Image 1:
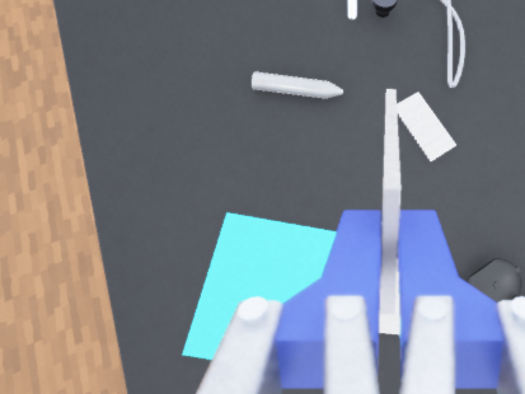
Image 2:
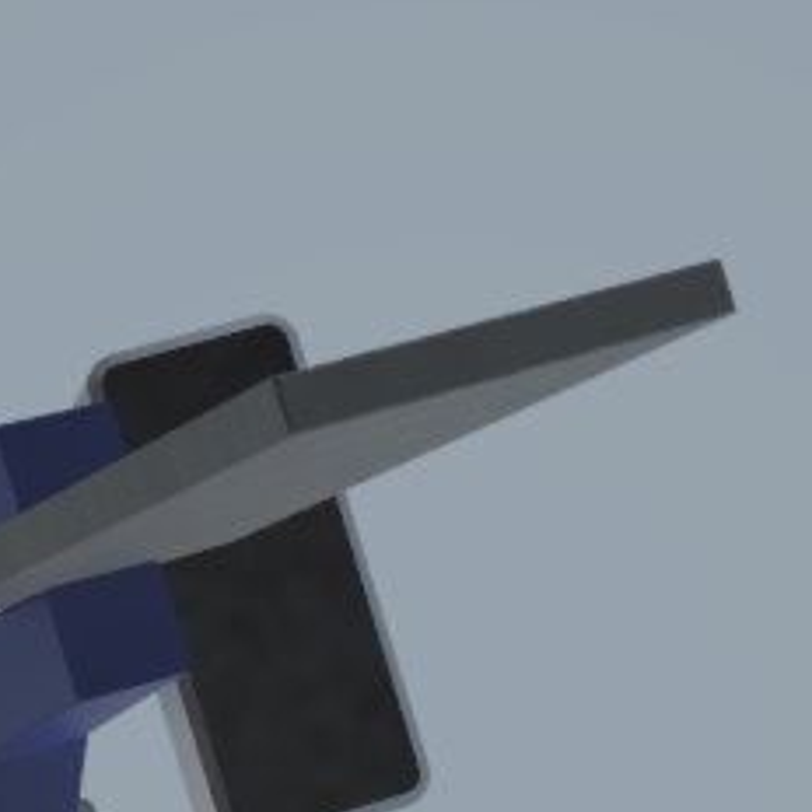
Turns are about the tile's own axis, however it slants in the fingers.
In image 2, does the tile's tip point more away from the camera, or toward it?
toward

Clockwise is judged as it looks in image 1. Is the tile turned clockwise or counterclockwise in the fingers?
clockwise
